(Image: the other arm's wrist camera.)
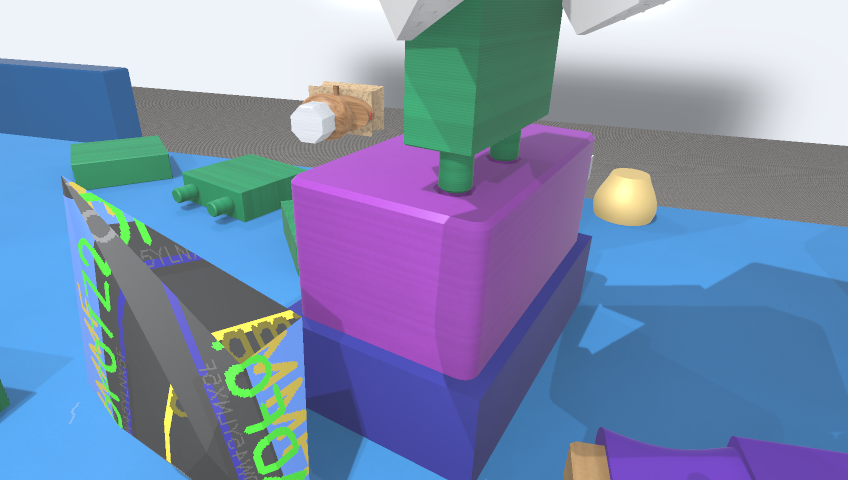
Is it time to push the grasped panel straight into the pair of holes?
Yes. It's lined up and straight, so push it straight in.

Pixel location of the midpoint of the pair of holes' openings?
(481, 172)

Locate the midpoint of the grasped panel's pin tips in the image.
(481, 171)

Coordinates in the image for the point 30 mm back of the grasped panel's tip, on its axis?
(492, 38)

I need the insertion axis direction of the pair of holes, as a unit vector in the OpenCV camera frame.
[-0.03, 0.90, 0.44]

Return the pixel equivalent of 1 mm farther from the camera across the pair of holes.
1.3

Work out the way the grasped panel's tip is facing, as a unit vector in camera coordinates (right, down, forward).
[-0.03, 0.90, 0.44]

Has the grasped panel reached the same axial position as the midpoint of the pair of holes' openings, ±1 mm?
yes

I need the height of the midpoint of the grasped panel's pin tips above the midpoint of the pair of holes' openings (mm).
0.2 mm

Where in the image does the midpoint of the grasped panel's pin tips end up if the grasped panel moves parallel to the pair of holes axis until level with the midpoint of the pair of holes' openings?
(481, 172)
